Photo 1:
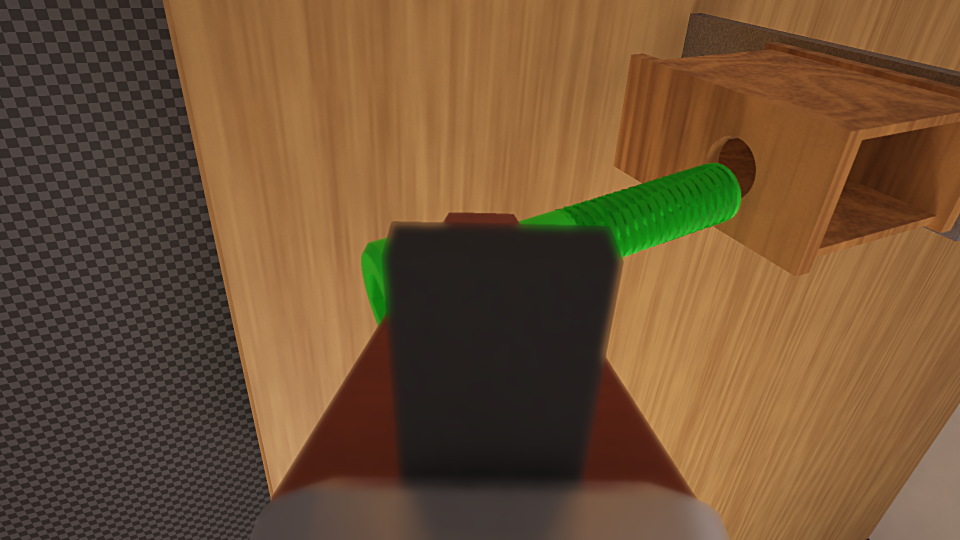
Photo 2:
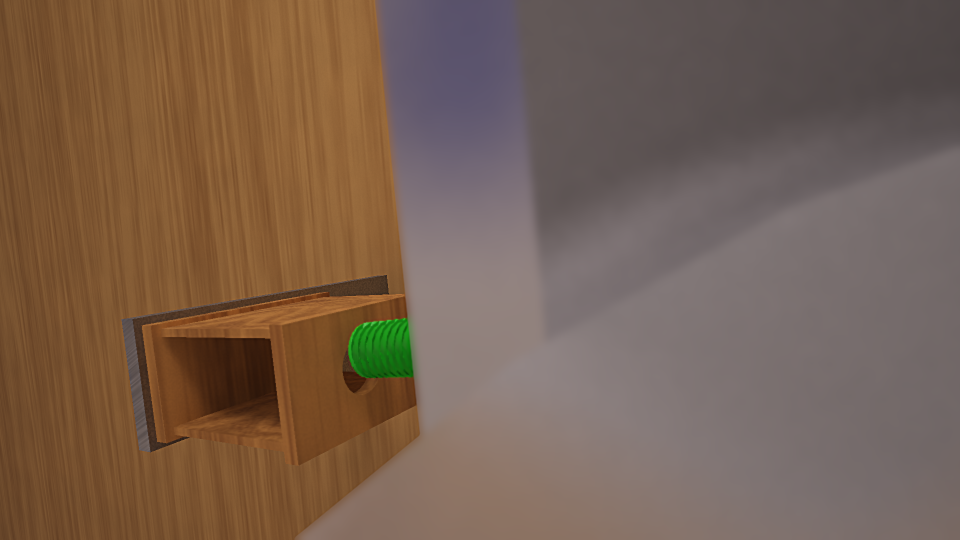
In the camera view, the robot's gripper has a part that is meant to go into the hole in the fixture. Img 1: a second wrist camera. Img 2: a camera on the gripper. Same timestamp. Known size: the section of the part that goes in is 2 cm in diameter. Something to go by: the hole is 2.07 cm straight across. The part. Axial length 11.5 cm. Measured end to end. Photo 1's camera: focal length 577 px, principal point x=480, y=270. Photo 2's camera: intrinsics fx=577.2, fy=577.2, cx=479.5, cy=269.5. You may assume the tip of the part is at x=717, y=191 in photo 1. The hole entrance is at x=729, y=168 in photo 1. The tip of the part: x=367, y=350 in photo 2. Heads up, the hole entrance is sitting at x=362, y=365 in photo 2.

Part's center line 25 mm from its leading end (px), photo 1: x=657, y=211
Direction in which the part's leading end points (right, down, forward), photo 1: [0.89, -0.29, 0.36]
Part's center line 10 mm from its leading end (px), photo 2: x=388, y=348
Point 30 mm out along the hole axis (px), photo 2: x=431, y=368
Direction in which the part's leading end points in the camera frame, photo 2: [-0.83, 0.12, 0.54]
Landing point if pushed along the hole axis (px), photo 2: x=356, y=349
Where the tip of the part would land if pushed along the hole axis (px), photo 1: x=729, y=189
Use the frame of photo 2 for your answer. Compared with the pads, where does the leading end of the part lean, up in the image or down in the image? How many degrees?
4° down
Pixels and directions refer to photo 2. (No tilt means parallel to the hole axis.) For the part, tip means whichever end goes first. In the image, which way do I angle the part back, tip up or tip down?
Tip up
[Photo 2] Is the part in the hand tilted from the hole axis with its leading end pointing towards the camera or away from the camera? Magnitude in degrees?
4° away
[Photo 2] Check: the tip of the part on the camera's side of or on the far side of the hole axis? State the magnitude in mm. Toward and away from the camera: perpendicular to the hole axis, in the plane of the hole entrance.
3.8 mm to the camera's side
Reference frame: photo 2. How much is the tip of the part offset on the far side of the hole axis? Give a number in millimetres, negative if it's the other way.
-3.8
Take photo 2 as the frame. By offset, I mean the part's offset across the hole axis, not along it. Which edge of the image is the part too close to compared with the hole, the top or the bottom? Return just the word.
top
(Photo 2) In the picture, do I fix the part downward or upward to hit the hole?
Fix it downward in the picture.
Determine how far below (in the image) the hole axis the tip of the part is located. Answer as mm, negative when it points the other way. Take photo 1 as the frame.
6.5
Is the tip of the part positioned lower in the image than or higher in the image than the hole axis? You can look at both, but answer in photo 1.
Lower
